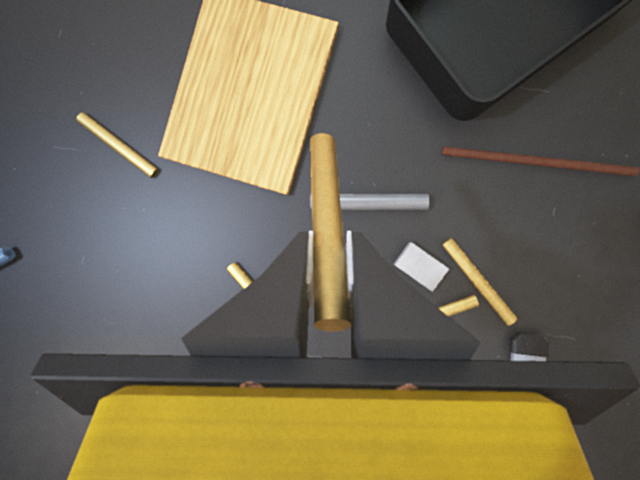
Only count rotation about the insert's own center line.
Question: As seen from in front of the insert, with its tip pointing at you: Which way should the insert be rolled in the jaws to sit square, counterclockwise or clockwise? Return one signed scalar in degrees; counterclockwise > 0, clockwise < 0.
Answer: -9
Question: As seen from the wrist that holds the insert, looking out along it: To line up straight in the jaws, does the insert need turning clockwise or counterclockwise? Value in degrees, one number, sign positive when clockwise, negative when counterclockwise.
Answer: -9
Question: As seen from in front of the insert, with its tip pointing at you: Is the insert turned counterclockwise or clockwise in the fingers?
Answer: Counterclockwise
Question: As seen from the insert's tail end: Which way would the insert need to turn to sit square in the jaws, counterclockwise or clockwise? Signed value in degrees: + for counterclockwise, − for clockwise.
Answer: 9
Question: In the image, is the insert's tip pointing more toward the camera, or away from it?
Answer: Away
